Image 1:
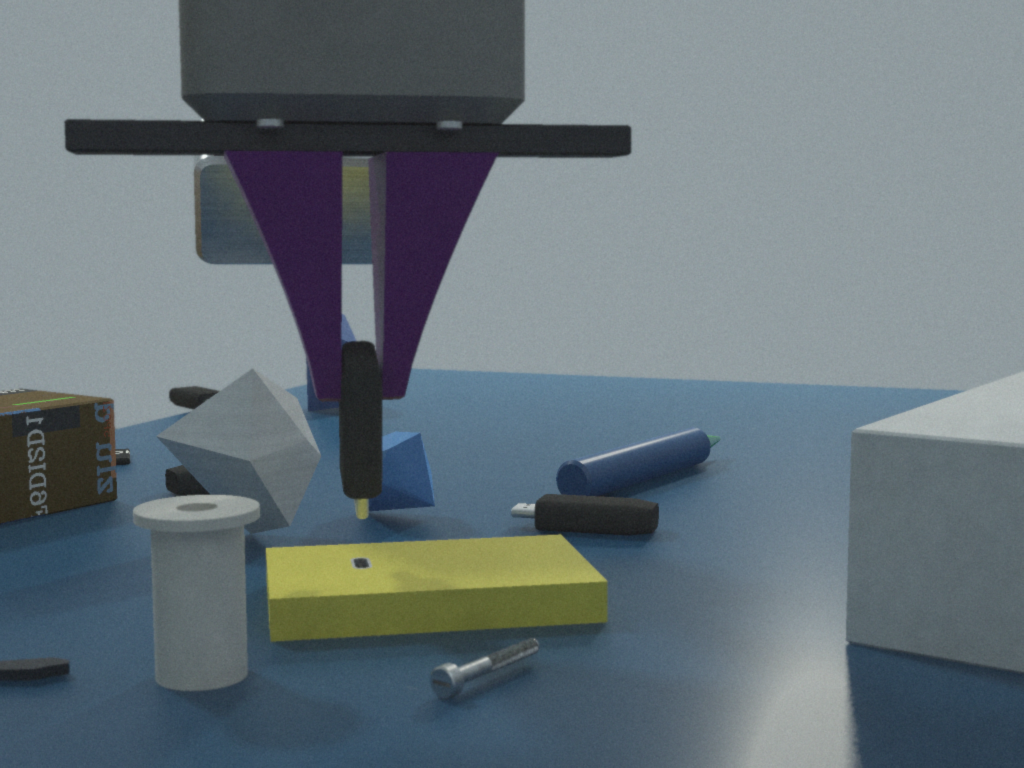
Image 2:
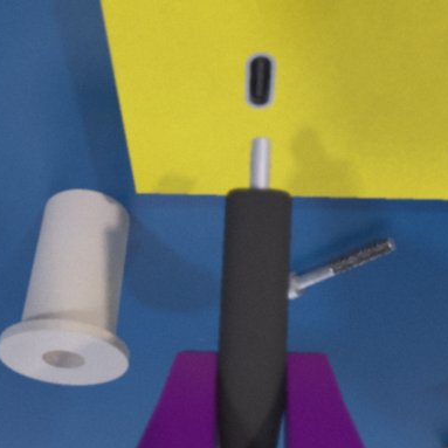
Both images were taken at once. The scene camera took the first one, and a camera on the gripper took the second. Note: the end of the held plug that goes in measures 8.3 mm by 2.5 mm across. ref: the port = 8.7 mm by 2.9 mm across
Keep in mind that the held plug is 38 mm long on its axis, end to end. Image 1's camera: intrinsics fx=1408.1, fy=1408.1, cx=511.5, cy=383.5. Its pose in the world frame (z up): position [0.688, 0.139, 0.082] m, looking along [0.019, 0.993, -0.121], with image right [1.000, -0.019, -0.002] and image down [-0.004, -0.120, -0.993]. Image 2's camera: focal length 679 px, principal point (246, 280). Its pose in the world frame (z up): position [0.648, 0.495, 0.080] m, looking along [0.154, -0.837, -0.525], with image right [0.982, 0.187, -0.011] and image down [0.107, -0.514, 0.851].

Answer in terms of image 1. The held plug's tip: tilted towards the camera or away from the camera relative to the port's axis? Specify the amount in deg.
Away, 25°

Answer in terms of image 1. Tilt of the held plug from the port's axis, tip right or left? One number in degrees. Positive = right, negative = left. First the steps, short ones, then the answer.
Tip at (360, 508)
30 mm back along its center line: (360, 387)
If it were straight, that would be at (358, 367)
The difference has a component of 1.2 px right
At about 4.91 px/mm, that's 1.2 / 4.91 = 0.2 mm
Its rear end leans asin(0.2 / 30) = 0° that way
So: 0

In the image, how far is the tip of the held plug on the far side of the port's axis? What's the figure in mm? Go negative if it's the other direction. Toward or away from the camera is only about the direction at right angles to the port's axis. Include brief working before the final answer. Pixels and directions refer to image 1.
Image 1: tip at (360, 508), port at (361, 563)
Image 2: tip at (261, 146), port at (260, 81)
Let g be the gap along the axis, d the offset away from image 1's camera, and s the offset to the right in image 1
s ≈ 0.1 mm
In image 1 it looks 11.6 mm out along the axis: 0.97 g + 0.24 d = 11.6
In image 2 it looks 7.9 mm out along the axis: 0.67 g - 0.74 d + 0.09 s = 7.9
Solving: g = 11.9 mm, d = 0.1 mm
So: 0.1
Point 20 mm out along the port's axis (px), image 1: (359, 470)
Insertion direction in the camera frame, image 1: [0.00, 0.99, 0.12]
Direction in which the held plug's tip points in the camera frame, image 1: [-0.05, 0.85, 0.52]
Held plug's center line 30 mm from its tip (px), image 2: (250, 385)
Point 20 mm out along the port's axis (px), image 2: (260, 197)
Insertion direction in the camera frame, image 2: [0.01, -0.85, 0.53]
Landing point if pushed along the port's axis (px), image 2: (260, 81)
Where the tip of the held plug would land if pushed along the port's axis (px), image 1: (361, 563)
